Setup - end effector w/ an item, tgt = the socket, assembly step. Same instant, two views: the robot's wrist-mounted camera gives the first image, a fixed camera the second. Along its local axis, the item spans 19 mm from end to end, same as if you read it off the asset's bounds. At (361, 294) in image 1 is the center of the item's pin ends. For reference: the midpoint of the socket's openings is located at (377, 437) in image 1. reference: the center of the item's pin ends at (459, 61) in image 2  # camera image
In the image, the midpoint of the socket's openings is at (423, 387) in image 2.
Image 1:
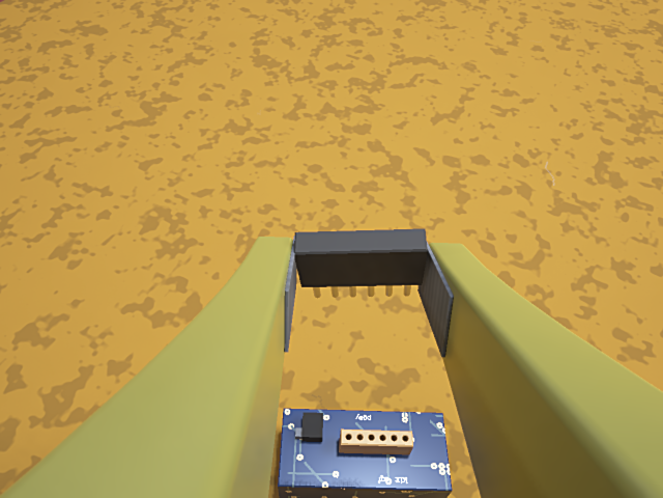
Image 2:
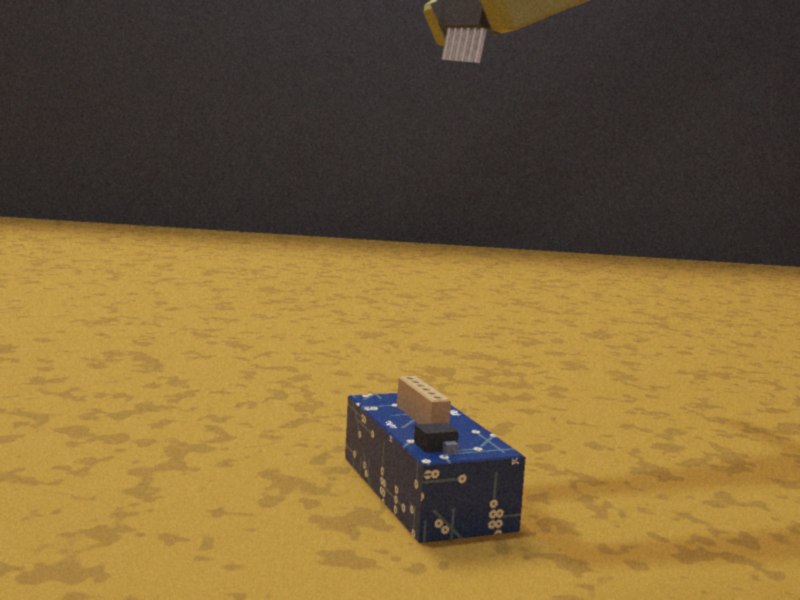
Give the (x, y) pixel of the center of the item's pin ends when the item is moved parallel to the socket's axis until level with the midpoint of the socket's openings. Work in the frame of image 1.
(341, 433)

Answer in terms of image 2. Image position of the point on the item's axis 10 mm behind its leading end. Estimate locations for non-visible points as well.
(469, 14)

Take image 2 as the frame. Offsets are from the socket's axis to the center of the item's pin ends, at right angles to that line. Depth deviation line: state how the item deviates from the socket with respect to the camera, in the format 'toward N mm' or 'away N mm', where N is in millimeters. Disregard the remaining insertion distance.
toward 10.5 mm

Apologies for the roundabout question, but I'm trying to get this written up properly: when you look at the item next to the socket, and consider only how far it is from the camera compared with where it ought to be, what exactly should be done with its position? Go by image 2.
Move it farther from the camera

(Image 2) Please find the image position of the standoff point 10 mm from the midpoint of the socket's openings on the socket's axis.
(426, 347)

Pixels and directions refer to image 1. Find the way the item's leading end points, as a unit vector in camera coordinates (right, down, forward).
[0.07, 0.54, 0.84]

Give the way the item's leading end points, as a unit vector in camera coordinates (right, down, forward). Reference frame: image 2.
[-0.19, 0.96, 0.22]

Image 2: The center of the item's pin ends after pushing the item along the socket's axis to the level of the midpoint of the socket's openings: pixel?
(438, 400)

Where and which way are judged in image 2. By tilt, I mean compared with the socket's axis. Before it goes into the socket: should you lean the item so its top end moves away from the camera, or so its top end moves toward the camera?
away

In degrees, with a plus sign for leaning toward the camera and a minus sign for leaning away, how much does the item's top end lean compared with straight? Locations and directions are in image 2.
+3°

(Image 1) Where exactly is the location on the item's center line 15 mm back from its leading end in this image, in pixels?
(360, 253)
